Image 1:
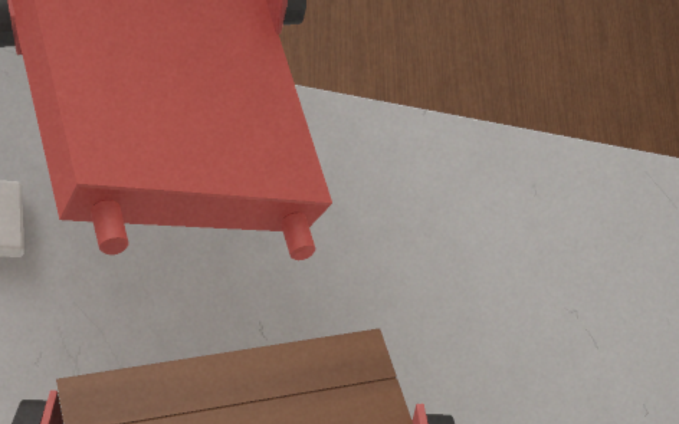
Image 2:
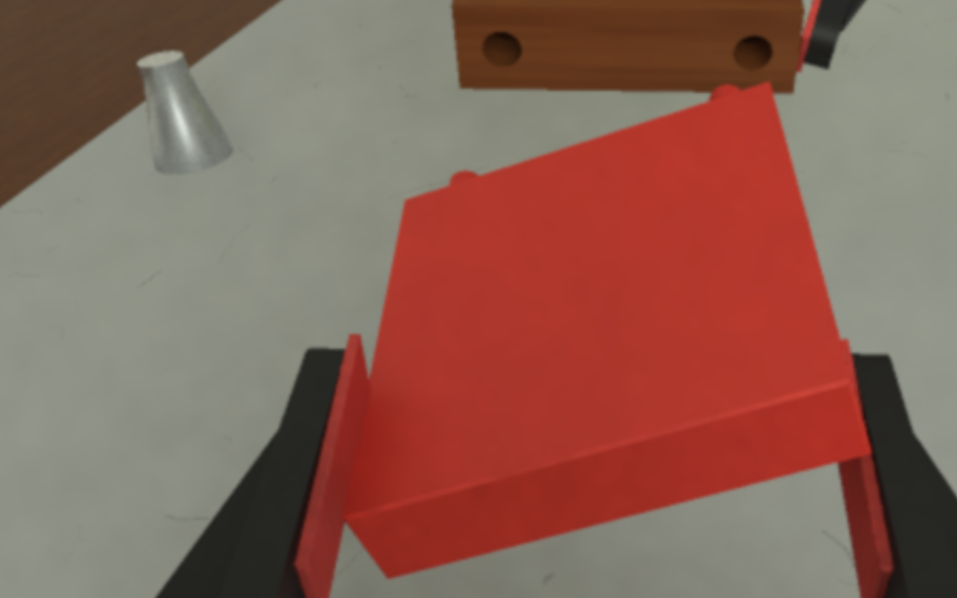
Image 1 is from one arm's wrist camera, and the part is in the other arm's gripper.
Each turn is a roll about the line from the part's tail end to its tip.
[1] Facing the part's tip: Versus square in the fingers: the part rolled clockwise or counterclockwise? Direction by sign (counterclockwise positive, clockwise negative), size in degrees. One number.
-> -20

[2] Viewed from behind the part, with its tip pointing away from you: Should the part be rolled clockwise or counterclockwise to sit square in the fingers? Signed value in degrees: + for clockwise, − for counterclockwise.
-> 20

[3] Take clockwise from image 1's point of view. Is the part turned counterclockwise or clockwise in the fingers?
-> clockwise
